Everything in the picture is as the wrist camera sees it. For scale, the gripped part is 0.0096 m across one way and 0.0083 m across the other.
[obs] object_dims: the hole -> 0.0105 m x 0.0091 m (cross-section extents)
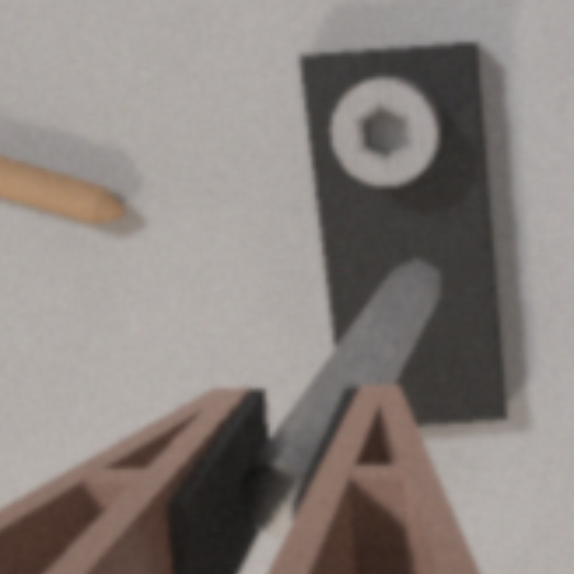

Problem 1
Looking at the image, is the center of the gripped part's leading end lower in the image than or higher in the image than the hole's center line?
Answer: Lower
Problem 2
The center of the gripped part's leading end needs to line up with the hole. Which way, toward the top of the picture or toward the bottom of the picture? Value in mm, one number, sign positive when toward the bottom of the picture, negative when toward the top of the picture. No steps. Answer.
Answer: -23.1
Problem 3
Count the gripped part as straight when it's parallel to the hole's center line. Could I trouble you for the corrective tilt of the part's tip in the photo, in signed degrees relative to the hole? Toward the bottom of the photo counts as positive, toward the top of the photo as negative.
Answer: +3°
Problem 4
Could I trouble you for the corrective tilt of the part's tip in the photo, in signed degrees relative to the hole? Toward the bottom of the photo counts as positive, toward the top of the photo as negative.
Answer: +3°
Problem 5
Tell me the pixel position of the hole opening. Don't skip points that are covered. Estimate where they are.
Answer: (384, 133)
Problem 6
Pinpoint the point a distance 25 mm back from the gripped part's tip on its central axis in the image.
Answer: (389, 326)
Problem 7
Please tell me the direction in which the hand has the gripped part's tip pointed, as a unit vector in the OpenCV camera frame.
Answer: [0.09, -0.30, 0.95]
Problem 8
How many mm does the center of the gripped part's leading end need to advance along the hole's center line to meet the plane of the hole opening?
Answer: Can't tell exactly when looking along the axis: probably 21 to 44 mm. A look from the side would help.
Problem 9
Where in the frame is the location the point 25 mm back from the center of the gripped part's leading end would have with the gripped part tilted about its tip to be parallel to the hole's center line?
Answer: (403, 319)
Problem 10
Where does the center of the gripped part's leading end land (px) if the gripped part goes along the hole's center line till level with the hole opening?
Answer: (431, 241)
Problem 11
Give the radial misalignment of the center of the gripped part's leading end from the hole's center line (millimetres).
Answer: 24.9
